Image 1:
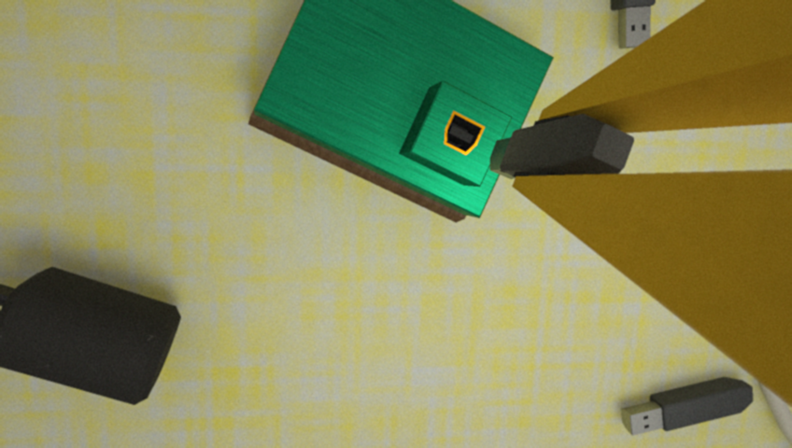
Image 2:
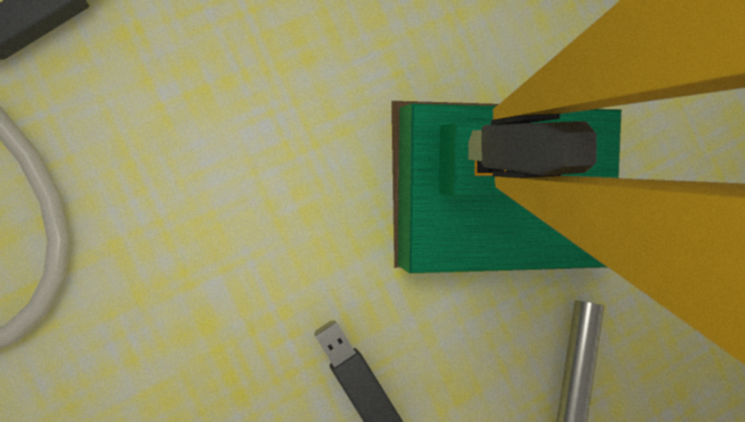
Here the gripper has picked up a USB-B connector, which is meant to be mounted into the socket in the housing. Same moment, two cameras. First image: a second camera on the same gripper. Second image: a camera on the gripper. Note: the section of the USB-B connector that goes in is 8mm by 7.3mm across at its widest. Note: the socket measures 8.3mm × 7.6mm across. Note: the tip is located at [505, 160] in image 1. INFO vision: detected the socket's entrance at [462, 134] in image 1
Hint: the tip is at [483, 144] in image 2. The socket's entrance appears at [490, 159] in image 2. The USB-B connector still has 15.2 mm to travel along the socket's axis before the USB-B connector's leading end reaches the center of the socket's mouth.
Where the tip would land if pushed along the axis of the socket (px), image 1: [484, 161]
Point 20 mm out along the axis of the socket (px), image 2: [521, 159]
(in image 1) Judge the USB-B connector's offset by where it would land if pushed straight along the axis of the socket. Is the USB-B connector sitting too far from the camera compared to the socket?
Yes
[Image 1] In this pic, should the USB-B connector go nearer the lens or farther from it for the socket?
Nearer
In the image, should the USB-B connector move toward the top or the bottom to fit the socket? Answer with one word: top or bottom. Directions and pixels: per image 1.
top
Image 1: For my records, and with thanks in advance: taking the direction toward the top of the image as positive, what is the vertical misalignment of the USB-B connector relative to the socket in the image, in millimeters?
-7.8 mm
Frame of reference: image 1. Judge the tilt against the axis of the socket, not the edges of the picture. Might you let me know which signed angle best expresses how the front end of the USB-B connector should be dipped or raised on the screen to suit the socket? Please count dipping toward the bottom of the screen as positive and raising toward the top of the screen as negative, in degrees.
-2°
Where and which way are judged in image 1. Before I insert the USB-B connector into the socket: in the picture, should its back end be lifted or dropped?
Dropped
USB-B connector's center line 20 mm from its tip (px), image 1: [541, 156]
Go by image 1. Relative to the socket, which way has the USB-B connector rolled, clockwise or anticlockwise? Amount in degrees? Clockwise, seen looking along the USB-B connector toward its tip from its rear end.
Anticlockwise, 3°
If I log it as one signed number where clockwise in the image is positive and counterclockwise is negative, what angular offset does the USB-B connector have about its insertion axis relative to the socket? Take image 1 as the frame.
-3°
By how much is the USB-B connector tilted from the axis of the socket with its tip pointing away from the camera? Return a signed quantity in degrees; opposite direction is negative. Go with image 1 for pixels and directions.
-2
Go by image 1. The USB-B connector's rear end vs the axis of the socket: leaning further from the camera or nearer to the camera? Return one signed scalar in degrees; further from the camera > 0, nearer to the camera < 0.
+2
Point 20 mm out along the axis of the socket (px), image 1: [488, 129]
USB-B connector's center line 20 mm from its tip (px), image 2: [515, 146]
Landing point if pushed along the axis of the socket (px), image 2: [462, 145]
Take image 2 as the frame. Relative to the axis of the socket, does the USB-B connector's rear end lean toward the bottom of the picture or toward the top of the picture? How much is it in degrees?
Down, 2°
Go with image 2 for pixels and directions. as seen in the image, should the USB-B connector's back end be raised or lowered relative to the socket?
it should be raised.
